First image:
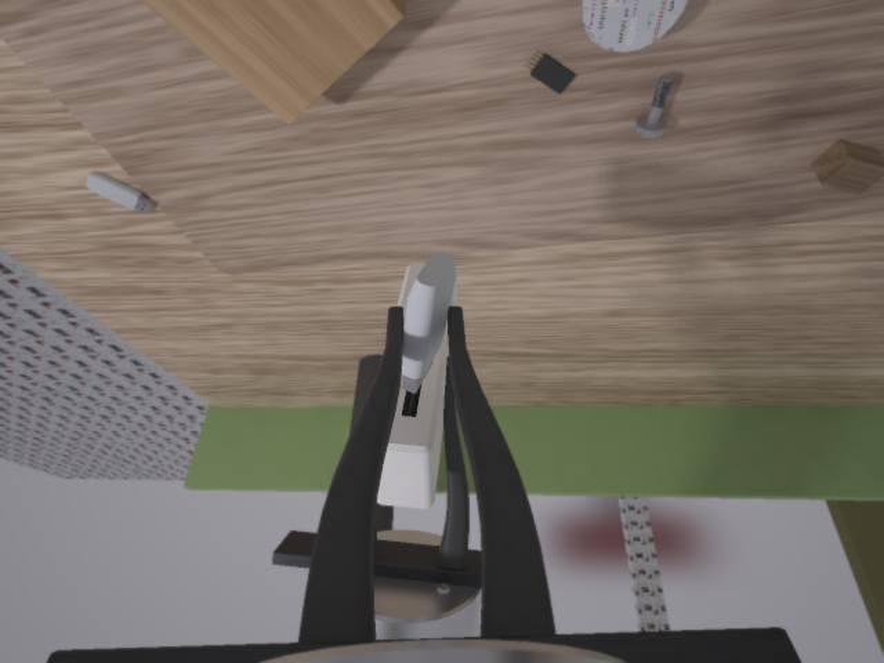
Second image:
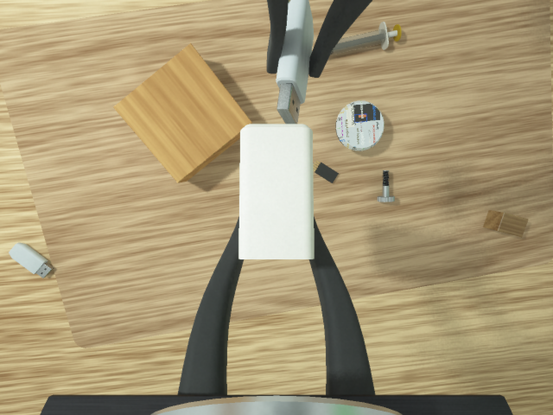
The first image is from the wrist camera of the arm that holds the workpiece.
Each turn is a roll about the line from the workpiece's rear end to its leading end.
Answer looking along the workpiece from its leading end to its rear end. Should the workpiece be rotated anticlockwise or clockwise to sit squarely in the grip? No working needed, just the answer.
Clockwise
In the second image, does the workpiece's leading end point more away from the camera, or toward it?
Toward
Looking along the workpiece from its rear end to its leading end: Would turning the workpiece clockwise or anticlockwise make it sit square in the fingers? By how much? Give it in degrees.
24° anticlockwise
